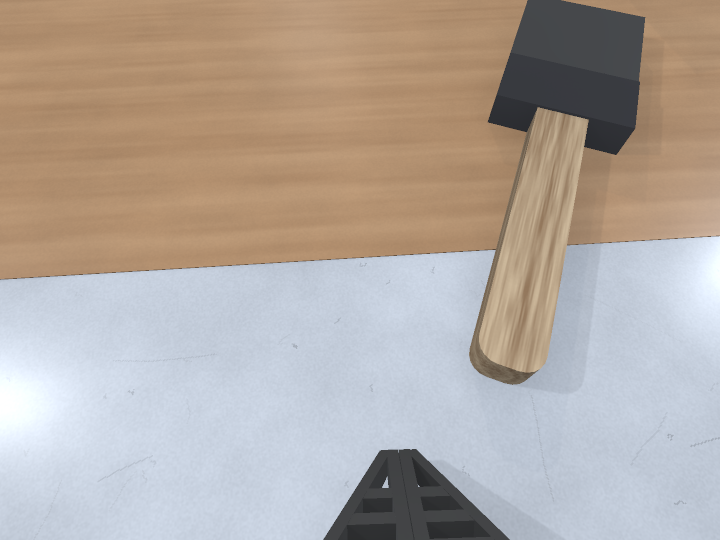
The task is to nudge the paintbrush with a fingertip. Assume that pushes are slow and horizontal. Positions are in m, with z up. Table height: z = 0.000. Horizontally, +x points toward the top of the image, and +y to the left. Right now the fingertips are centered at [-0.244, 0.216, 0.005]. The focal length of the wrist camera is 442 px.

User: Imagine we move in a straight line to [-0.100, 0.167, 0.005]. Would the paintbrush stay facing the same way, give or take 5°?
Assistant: No.

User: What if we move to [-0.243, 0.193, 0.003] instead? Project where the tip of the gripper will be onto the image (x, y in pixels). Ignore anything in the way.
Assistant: [488, 457]
